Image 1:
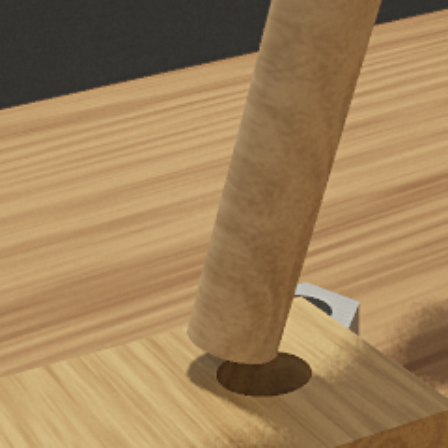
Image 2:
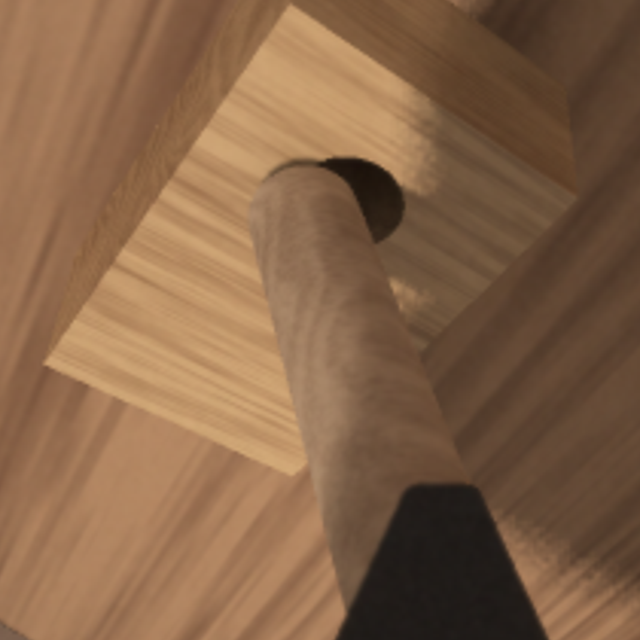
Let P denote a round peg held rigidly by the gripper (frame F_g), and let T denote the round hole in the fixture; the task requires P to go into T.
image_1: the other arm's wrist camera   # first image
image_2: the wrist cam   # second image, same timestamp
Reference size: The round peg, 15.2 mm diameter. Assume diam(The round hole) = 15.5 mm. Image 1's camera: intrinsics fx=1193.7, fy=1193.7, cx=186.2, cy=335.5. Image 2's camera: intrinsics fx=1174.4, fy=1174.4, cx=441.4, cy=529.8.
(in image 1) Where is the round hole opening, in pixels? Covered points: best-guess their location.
[263, 372]
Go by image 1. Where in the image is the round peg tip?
[232, 341]
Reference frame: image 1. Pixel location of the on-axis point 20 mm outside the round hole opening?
[260, 259]
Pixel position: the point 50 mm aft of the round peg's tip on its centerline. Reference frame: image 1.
[315, 38]
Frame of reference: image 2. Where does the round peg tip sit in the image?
[303, 218]
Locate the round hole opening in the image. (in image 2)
[349, 204]
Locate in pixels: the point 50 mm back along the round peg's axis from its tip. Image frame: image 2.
[376, 443]
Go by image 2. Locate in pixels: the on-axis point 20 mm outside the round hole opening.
[341, 302]
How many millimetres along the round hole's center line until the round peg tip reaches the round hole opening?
4.2 mm
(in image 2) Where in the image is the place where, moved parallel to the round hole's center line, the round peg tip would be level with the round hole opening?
[306, 198]
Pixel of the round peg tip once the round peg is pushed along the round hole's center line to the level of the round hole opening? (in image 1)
[233, 364]
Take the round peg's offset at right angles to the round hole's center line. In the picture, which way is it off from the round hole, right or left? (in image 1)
left
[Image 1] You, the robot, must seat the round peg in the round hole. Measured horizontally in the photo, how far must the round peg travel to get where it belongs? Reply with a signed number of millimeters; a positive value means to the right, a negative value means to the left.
+4.9 mm
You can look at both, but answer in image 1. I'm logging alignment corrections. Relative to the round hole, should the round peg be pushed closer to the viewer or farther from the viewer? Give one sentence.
It should be pushed closer to the viewer.
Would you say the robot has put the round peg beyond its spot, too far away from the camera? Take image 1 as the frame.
Yes
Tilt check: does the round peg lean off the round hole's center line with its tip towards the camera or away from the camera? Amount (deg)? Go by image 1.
Towards, 2.6 degrees
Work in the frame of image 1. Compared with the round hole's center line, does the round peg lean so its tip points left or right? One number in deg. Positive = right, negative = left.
-16.5
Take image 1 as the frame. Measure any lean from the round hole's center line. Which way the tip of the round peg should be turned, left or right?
It should be turned to the right.
